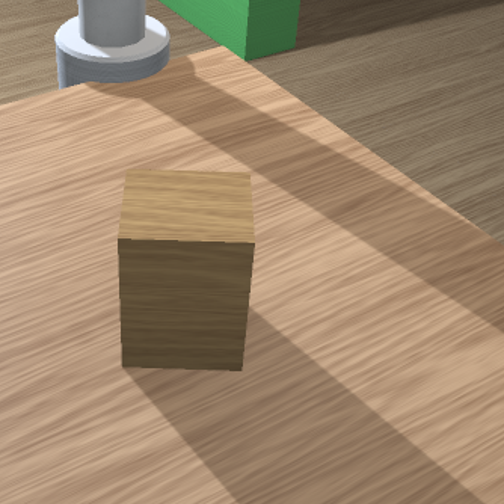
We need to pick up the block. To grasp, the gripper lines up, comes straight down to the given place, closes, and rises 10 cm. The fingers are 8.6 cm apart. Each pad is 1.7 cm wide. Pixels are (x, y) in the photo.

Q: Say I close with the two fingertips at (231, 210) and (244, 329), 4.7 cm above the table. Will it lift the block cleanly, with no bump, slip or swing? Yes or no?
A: Yes
